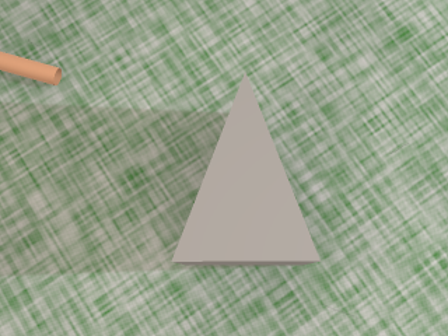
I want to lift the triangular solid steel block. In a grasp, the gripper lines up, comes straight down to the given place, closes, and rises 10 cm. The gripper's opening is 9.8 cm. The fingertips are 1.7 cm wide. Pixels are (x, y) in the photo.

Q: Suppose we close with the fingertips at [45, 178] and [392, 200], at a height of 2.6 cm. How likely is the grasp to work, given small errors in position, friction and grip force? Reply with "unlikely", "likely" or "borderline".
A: likely
